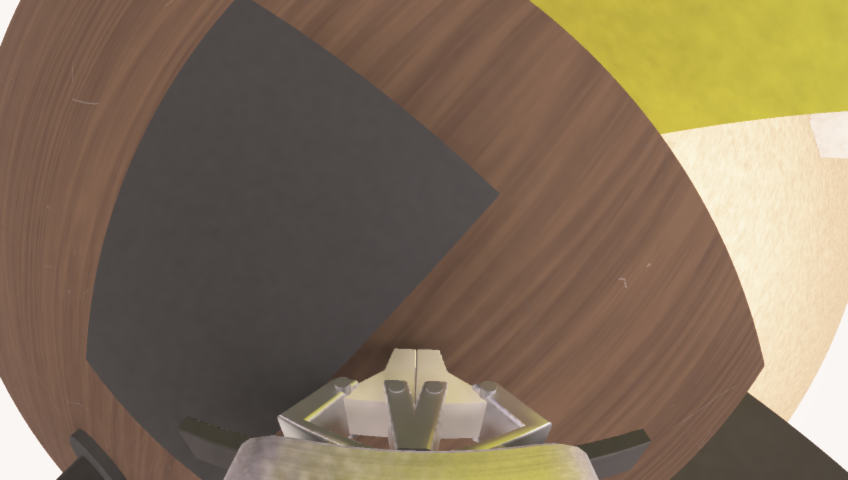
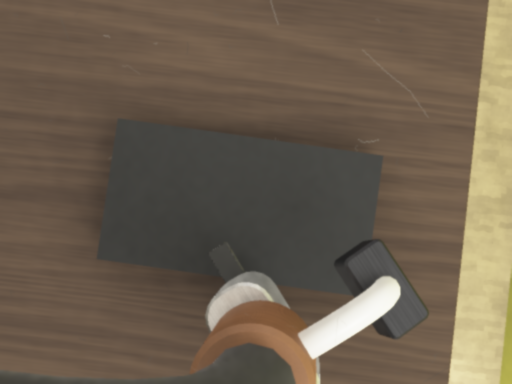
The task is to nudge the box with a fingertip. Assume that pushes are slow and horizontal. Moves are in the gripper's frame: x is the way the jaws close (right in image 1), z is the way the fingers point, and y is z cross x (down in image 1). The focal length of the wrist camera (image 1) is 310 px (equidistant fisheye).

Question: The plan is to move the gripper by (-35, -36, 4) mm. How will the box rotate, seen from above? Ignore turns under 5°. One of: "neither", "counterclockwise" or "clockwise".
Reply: counterclockwise

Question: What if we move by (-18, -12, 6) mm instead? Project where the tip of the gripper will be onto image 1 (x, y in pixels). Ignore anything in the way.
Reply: (366, 327)
